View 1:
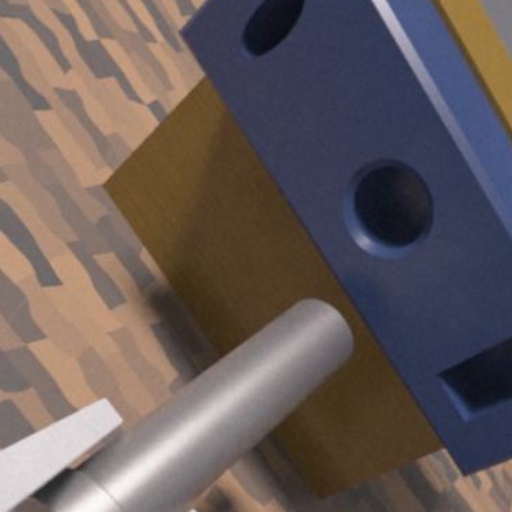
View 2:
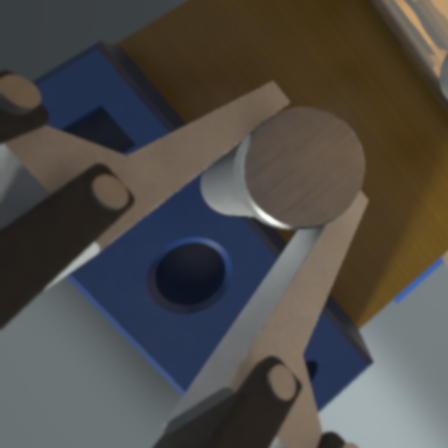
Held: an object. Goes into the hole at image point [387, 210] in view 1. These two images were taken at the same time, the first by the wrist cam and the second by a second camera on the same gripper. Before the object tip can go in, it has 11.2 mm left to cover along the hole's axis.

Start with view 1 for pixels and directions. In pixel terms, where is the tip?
(321, 333)

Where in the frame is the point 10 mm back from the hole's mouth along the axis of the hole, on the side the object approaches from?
(371, 218)

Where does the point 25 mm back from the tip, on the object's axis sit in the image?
(259, 383)

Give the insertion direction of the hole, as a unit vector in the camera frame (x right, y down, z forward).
[0.40, -0.42, 0.81]

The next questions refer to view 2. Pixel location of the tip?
(236, 182)

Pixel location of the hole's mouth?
(190, 275)

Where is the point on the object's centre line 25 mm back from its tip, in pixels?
(251, 178)

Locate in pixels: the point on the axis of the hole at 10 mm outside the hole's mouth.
(188, 285)

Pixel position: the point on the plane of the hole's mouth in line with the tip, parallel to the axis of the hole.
(236, 176)

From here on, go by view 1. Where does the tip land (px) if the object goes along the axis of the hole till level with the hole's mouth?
(339, 319)

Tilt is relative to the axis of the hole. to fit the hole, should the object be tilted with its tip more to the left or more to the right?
left

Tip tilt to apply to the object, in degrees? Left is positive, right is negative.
+9.2°

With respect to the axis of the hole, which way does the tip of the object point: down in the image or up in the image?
up

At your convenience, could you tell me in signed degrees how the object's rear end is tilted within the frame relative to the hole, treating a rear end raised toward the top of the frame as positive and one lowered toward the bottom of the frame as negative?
-9.9°

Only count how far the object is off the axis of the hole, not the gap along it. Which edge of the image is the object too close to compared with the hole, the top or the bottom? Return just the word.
bottom

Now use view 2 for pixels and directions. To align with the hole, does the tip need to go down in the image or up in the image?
down
